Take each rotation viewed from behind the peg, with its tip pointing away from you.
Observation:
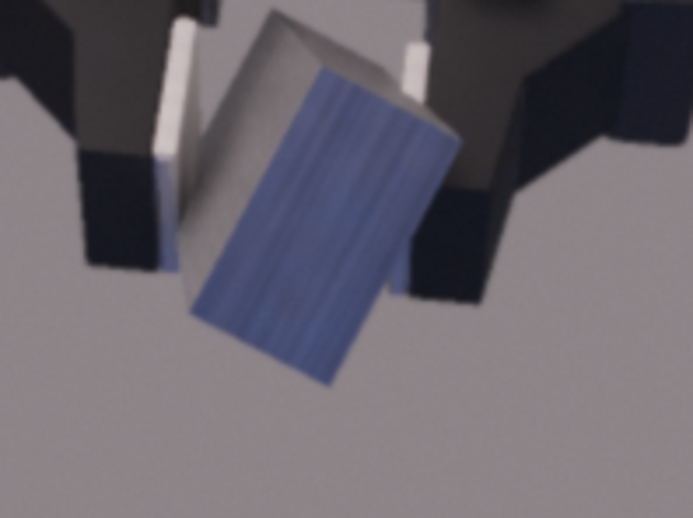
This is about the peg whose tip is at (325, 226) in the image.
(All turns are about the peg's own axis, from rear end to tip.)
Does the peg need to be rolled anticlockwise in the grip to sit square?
no
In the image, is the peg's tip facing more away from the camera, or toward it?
toward
